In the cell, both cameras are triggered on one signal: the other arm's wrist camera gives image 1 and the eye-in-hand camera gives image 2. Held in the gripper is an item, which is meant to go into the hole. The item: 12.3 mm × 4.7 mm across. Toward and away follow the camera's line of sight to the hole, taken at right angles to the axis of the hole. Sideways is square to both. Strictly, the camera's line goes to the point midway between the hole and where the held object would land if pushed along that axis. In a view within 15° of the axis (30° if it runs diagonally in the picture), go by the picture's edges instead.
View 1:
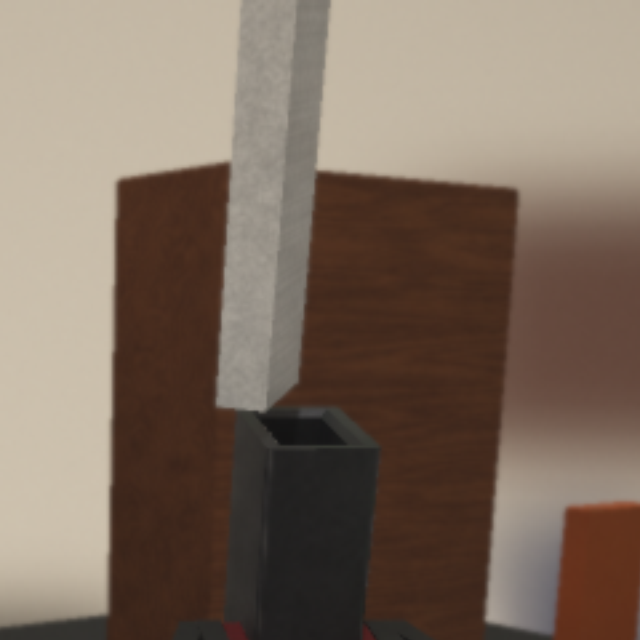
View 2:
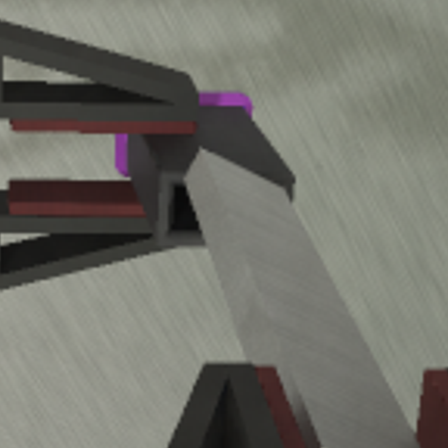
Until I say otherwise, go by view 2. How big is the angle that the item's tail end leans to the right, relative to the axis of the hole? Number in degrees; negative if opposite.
-2
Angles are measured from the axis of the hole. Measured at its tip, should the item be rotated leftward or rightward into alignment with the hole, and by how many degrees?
Leftward, 2°
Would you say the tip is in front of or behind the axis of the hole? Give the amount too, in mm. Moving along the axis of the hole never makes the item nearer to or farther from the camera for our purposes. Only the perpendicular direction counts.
in front, 3.7 mm
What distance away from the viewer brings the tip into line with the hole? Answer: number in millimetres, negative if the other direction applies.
3.7
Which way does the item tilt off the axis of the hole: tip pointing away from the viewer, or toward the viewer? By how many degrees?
away, 1°
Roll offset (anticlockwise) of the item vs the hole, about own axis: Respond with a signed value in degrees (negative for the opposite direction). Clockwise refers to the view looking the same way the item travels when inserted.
-25
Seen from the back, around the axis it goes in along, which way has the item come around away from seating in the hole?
Clockwise
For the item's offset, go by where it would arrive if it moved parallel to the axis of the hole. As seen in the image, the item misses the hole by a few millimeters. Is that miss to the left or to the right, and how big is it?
To the right, 2.7 mm
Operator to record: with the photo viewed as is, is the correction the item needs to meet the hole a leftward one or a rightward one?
Leftward
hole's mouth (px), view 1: x=304, y=426
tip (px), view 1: x=258, y=394
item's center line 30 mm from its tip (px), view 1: x=283, y=53
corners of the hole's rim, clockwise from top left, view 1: x=258, y=410, x=321, y=410, x=355, y=443, x=285, y=443
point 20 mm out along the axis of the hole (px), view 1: x=321, y=209
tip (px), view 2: x=233, y=183
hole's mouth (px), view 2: x=225, y=210
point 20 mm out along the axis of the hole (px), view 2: x=252, y=258
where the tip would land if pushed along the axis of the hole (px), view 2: x=229, y=176
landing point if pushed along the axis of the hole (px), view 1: x=256, y=425
